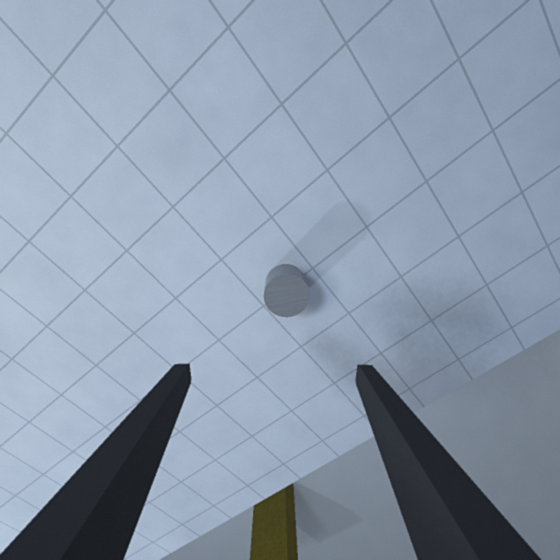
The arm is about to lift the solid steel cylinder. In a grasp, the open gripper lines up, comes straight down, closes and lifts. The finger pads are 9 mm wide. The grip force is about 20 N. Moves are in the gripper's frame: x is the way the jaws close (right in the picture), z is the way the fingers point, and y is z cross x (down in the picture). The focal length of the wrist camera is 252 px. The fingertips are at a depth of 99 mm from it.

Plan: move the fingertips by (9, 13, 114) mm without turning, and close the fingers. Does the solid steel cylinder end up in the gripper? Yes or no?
Yes

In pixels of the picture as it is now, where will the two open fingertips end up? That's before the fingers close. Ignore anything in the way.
(247, 294) and (324, 295)

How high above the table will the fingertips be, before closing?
3 mm

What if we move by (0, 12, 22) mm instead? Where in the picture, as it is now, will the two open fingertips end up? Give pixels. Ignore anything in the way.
(207, 362) and (340, 363)

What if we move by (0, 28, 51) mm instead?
(221, 355) and (326, 355)

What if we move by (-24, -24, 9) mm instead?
(129, 306) and (295, 307)

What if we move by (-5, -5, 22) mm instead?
(193, 332) and (333, 333)

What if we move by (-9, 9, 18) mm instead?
(186, 362) and (324, 363)

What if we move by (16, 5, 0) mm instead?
(233, 382) and (395, 382)

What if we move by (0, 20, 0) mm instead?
(195, 412) and (350, 412)

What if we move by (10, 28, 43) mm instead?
(235, 364) and (346, 364)
